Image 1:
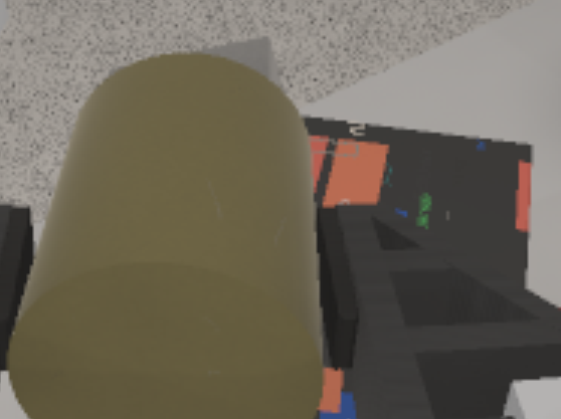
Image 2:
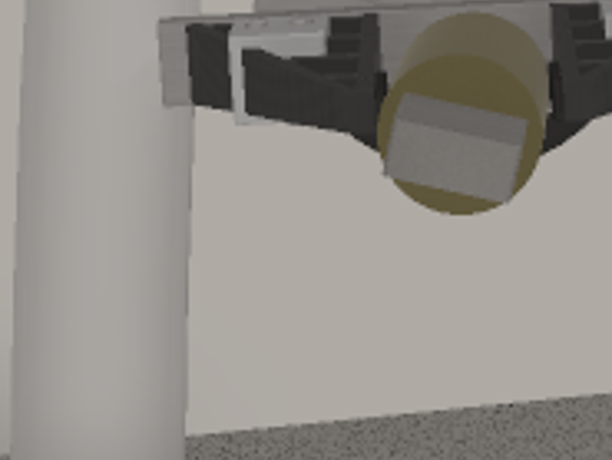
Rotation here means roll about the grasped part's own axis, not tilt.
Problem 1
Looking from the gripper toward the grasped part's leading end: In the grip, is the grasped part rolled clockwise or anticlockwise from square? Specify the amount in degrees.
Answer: Anticlockwise, 15 degrees
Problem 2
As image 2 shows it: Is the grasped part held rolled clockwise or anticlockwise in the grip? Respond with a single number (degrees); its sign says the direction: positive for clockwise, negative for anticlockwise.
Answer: 15
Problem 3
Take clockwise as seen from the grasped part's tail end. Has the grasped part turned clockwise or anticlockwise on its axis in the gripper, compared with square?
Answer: Anticlockwise
